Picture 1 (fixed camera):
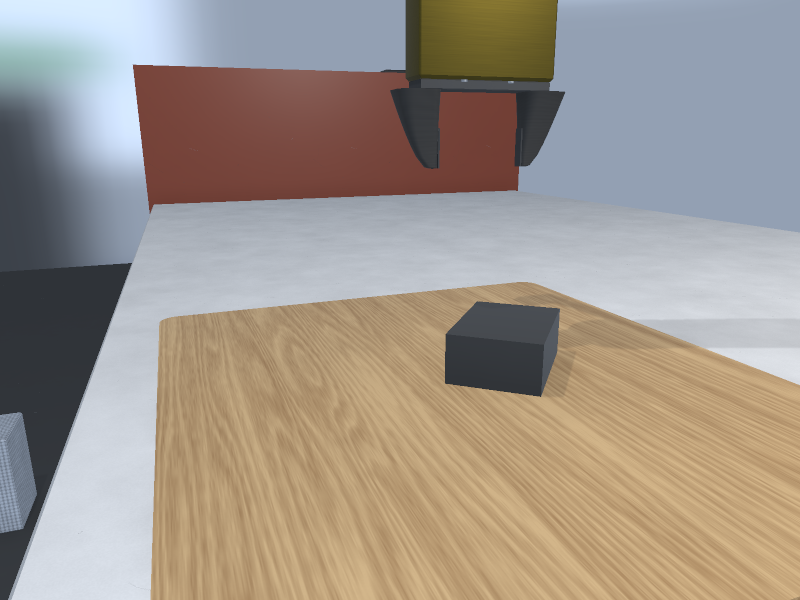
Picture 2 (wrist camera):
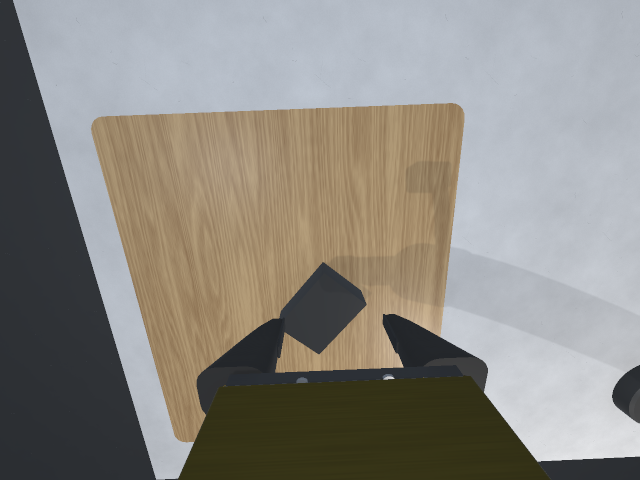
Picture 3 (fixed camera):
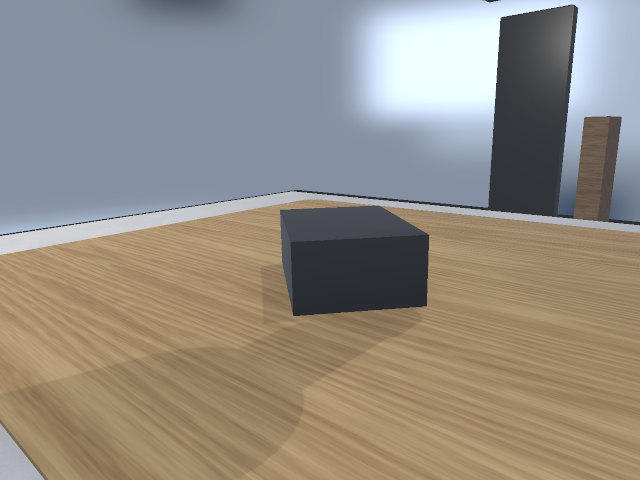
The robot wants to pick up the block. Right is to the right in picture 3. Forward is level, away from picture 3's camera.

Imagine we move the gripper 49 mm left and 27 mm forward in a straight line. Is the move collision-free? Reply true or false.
true
